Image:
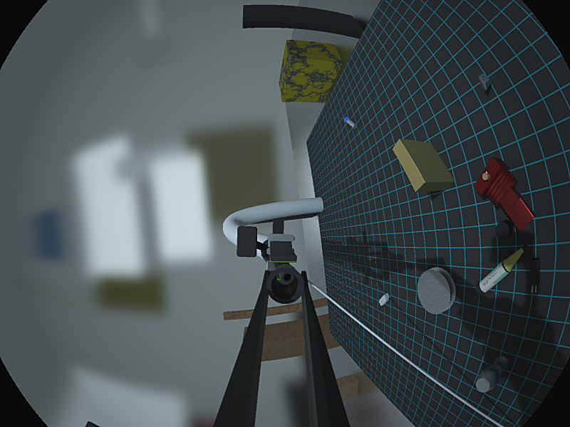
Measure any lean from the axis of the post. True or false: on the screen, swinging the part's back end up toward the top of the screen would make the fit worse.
True
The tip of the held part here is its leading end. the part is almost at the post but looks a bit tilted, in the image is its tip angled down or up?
its tip is angled down.
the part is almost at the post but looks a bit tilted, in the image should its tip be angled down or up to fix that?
its tip should be angled up.
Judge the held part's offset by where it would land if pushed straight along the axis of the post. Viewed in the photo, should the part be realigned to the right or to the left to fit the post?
Right
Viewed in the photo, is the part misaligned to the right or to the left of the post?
Left
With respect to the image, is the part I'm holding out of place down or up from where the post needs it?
up
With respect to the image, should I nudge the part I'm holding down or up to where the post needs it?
down
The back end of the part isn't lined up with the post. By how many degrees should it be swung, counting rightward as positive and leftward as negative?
+5°
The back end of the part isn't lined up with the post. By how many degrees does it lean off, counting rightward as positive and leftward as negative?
-5°
